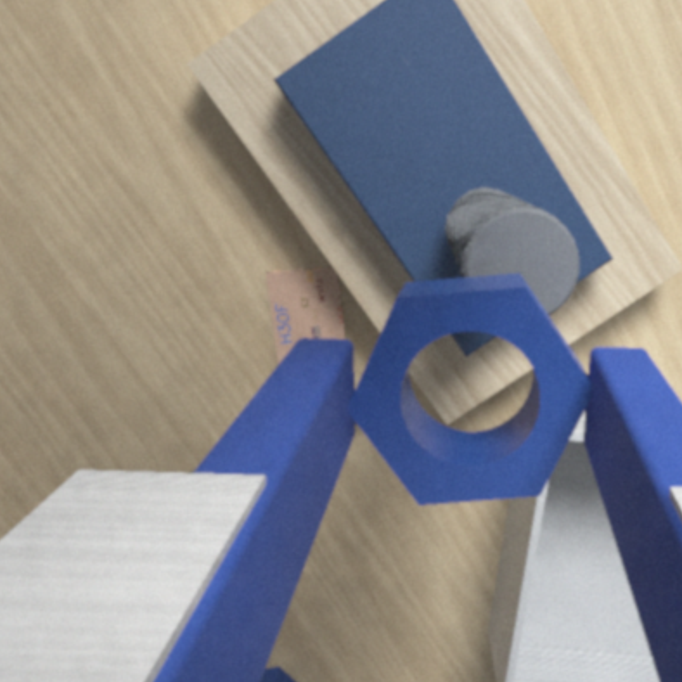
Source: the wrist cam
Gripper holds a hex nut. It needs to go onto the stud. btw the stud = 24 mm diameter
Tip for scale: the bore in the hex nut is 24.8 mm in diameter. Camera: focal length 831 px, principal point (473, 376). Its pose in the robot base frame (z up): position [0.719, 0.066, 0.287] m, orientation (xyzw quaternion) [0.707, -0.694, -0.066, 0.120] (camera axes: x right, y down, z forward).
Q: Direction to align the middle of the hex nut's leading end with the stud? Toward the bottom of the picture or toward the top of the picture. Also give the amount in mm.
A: Up, 20.7 mm
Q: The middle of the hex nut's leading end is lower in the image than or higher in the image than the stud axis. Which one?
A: Lower
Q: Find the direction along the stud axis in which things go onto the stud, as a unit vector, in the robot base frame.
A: [0.00, 0.00, -1.00]
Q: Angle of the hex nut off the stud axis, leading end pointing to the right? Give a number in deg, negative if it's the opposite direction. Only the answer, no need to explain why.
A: +4
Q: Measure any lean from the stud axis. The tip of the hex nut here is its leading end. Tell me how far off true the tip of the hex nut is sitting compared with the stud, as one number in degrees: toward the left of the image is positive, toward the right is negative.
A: -4°
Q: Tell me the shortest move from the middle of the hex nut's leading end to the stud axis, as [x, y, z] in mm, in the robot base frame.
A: [20.9, -10.0, 0.0]
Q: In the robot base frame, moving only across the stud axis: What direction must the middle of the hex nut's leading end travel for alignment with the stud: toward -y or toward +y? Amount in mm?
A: -y, 10.0 mm
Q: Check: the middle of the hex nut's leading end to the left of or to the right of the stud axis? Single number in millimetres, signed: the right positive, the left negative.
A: -10.5
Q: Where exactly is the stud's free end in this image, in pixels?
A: (522, 267)
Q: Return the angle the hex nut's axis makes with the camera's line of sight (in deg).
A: 14°
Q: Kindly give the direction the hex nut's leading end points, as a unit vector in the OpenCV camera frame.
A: [0.00, -0.24, 0.97]
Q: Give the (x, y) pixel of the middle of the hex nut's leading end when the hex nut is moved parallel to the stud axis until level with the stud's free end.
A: (470, 368)
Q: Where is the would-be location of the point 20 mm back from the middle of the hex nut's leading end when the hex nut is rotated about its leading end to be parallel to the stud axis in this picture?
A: (479, 401)
